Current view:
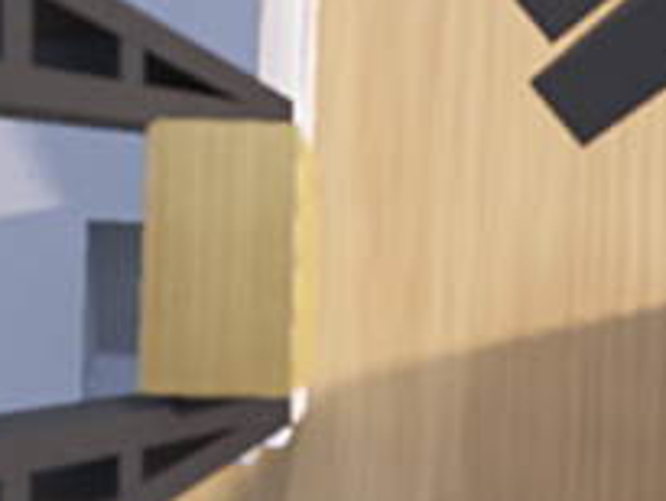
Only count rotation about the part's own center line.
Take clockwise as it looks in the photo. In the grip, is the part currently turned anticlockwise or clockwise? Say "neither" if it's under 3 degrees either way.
neither
